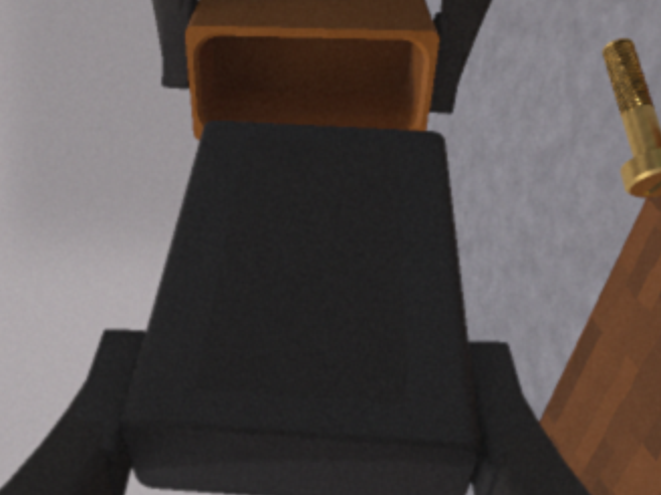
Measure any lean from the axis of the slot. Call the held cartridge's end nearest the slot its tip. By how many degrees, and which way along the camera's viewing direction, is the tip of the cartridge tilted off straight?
8° toward the camera
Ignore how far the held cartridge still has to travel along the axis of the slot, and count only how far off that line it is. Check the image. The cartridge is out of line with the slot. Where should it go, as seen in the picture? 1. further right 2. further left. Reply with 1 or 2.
2
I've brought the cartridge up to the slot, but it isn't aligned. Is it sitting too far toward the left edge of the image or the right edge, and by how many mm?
The right edge, 2.5 mm
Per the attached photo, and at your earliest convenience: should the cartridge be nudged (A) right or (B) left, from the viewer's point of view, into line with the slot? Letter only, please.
B
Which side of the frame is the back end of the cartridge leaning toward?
Left
